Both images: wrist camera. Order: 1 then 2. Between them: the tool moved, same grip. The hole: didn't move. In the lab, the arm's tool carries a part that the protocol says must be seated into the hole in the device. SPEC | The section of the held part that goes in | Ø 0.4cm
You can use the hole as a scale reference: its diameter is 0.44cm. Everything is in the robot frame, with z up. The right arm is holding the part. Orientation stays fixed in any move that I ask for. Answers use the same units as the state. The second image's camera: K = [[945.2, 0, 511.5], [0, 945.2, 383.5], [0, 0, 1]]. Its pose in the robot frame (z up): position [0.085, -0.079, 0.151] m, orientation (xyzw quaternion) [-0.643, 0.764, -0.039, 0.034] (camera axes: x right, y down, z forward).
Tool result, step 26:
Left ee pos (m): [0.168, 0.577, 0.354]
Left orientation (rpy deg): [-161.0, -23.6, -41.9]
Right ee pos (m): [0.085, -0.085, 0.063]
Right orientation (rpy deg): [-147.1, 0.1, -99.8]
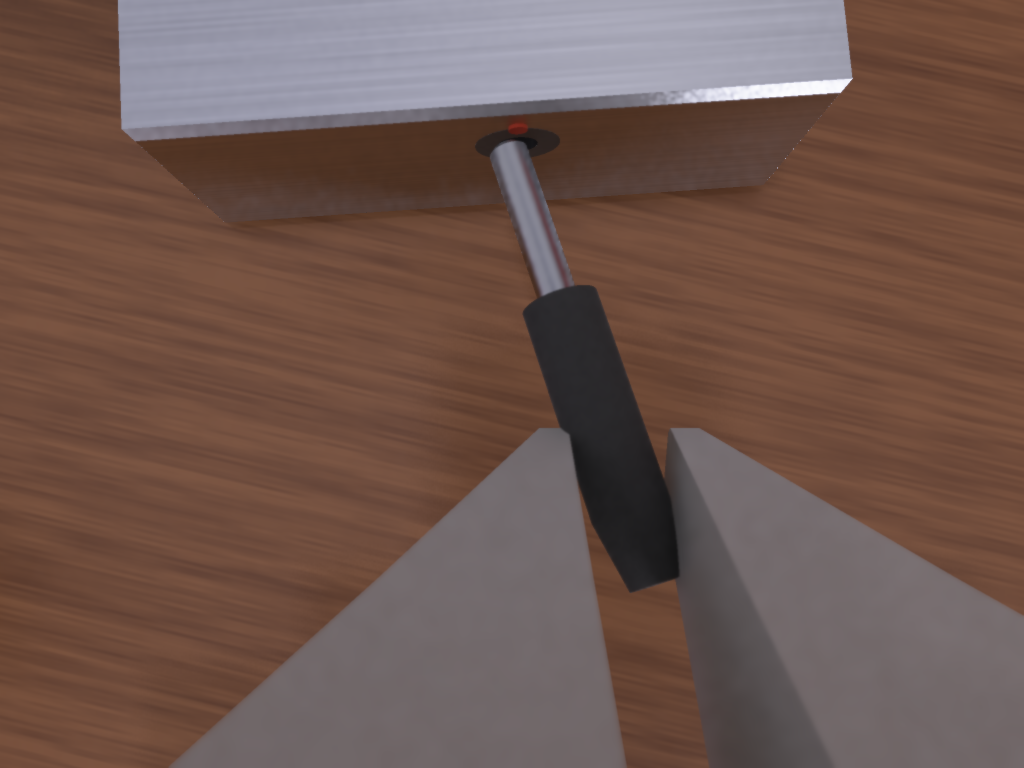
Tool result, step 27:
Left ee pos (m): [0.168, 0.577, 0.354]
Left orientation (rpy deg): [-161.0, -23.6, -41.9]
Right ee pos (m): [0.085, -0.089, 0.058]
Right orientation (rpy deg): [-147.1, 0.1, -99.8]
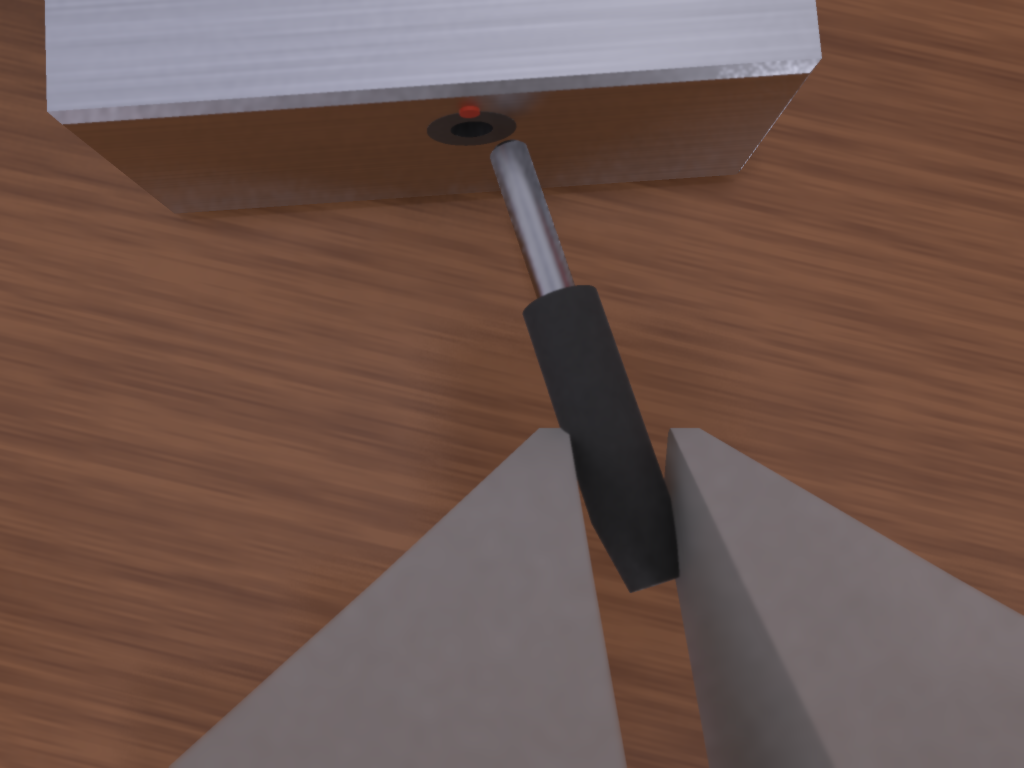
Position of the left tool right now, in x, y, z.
[0.168, 0.577, 0.354]
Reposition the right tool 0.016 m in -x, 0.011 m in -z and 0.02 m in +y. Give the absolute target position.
[0.069, -0.069, 0.047]
